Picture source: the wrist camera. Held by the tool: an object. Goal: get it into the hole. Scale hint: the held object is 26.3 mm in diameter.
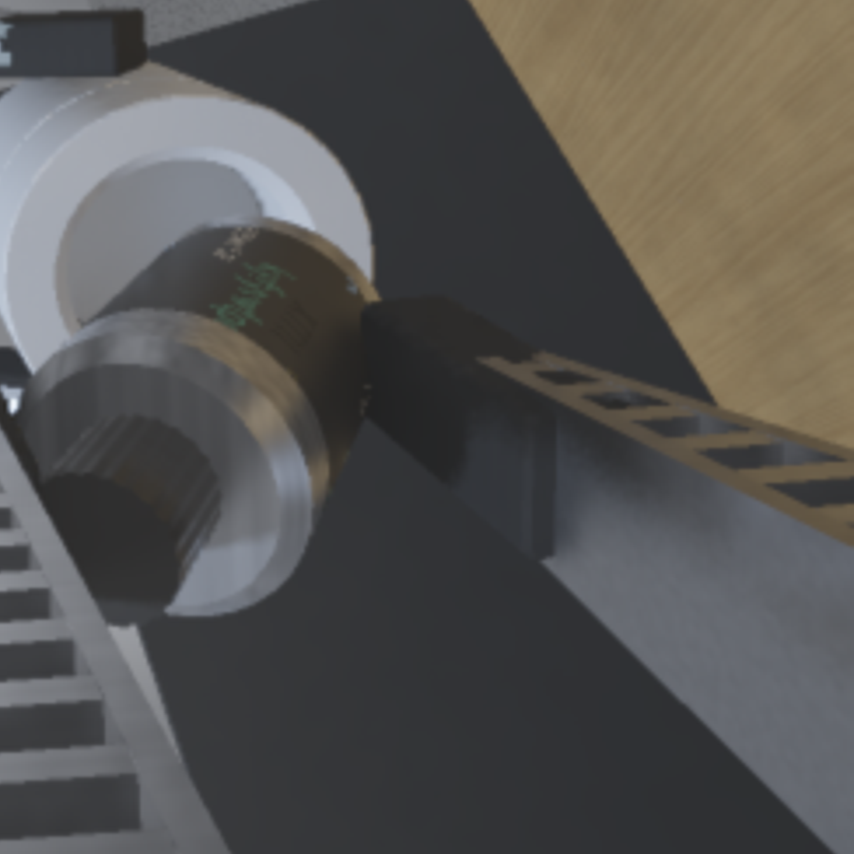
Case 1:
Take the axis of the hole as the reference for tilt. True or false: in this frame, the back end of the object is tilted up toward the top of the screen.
False
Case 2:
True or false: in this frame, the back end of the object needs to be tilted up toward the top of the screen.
True
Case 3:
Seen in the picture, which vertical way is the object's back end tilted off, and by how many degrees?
Down, 4°
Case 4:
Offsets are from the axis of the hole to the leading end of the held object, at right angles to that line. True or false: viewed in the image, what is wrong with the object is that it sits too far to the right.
True
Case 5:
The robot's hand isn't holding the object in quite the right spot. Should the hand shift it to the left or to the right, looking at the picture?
It should shift it to the left.
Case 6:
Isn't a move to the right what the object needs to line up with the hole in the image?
No
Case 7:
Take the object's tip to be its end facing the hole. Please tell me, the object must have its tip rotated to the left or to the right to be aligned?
To the left.
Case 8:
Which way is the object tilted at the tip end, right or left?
Right
